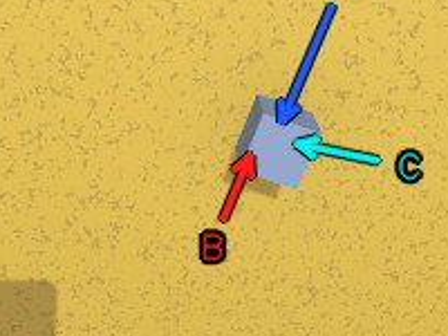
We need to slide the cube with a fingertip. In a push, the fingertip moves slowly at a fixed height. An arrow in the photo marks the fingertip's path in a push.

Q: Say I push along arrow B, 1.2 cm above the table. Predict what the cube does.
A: It slides, and turns clockwise by about 30° (seen from above).
